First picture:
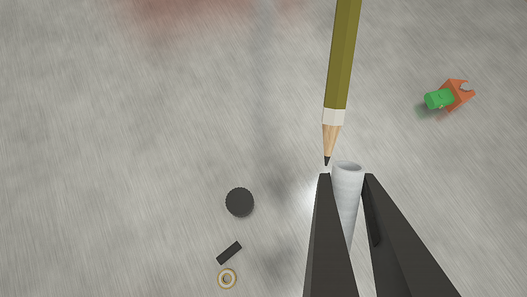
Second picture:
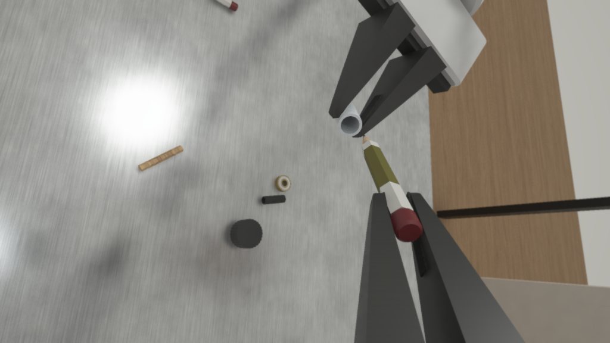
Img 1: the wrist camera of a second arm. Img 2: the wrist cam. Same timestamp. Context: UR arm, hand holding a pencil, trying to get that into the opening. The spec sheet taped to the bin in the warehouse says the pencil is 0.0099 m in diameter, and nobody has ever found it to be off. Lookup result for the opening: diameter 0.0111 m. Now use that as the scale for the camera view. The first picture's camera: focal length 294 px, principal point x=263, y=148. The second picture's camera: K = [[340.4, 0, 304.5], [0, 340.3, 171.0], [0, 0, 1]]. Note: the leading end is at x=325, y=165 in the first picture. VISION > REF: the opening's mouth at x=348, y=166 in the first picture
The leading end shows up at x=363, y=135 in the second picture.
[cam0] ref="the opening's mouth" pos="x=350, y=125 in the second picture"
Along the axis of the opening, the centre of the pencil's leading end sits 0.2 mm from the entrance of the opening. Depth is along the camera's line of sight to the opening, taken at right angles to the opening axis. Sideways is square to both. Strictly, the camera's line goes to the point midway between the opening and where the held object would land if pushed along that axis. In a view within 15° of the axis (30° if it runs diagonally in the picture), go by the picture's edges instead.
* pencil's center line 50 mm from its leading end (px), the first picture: x=342, y=46
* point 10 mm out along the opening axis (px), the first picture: x=352, y=145
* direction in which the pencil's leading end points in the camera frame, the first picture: [-0.06, 0.95, 0.31]
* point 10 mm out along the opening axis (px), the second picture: x=352, y=131
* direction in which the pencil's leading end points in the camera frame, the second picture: [-0.01, -0.45, 0.89]
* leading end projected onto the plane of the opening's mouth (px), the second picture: x=363, y=135
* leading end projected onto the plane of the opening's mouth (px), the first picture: x=325, y=166

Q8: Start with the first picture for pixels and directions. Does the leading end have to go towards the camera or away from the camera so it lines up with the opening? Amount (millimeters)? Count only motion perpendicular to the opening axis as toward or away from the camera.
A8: away, 5 mm

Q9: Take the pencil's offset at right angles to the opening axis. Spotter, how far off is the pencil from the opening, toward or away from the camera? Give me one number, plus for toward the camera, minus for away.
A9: +5 mm

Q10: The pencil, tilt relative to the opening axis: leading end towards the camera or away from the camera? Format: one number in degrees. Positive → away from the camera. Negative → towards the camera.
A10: 0

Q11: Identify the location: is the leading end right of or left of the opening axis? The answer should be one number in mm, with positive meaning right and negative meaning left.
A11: -10

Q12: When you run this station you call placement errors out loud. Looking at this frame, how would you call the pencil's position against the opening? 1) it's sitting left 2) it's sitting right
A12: 1
